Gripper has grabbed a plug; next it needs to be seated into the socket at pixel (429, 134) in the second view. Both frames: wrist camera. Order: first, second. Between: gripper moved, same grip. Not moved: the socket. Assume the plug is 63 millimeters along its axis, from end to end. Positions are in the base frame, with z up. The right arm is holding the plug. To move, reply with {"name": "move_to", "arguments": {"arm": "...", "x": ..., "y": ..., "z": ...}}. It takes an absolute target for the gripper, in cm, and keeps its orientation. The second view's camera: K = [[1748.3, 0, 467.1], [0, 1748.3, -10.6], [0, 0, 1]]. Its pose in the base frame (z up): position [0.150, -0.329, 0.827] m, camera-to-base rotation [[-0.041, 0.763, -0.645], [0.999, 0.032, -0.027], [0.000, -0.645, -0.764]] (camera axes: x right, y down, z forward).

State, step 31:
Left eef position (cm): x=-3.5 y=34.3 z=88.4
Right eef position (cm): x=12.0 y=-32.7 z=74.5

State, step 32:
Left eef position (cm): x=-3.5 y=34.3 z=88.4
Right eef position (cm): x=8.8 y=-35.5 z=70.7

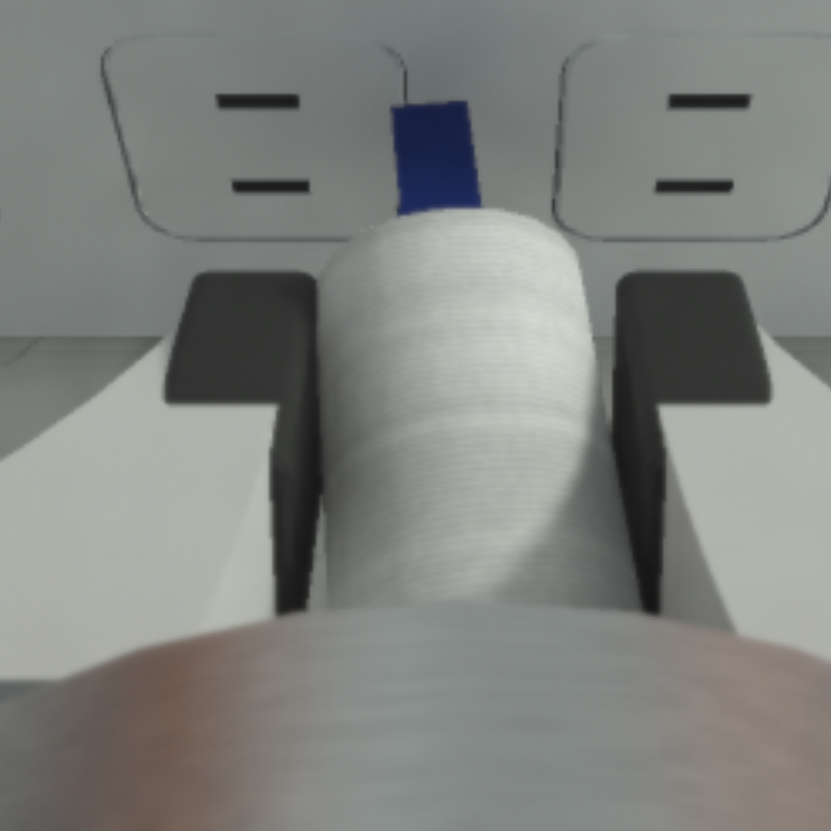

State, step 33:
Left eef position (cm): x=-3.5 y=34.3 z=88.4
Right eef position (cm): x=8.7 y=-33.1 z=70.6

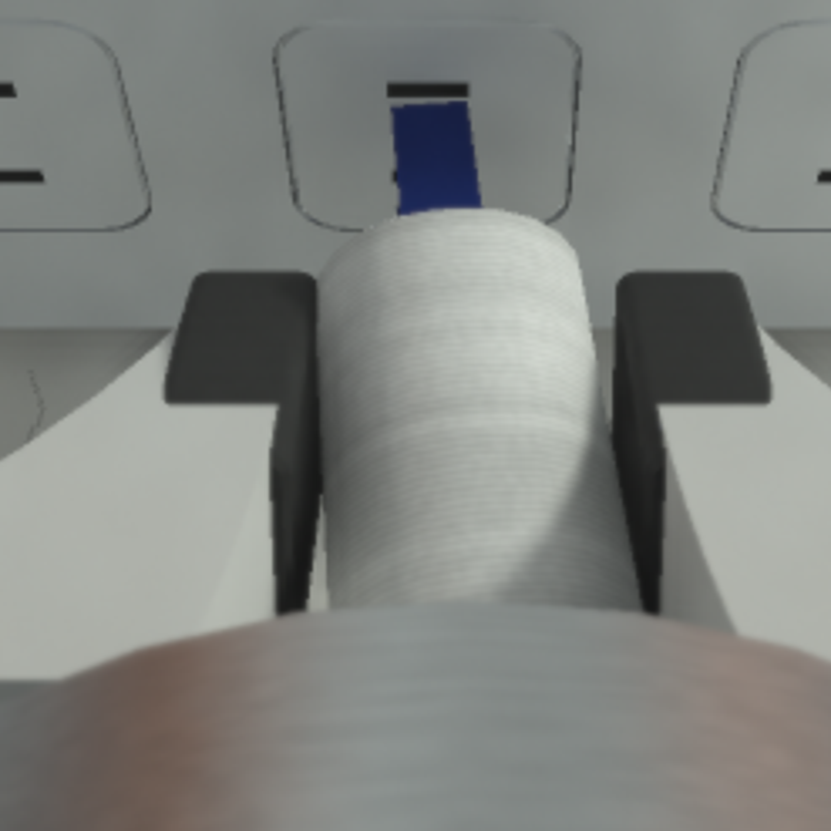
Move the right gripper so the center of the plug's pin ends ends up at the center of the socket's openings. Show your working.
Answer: Now at x=8.7 y=-33.1 z=70.6
Move by x=-0.2 y=0.0 z=0.0
x: 8.7 - 0.2 = 8.5
y: -33.1 + 0.0 = -33.1
z: 70.6 + 0.0 = 70.6
Answer: {"name": "move_to", "arguments": {"arm": "right", "x": 8.5, "y": -33.1, "z": 70.6}}

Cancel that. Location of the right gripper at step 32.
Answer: x=8.8 y=-35.5 z=70.7
